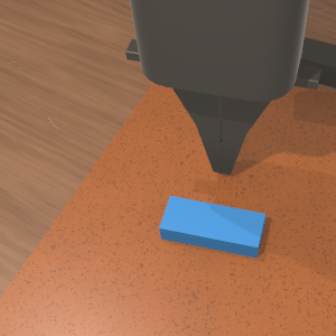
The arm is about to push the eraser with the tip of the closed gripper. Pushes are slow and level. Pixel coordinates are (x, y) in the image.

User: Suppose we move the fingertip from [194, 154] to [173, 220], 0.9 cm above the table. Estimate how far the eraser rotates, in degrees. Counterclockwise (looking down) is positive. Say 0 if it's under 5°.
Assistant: 25
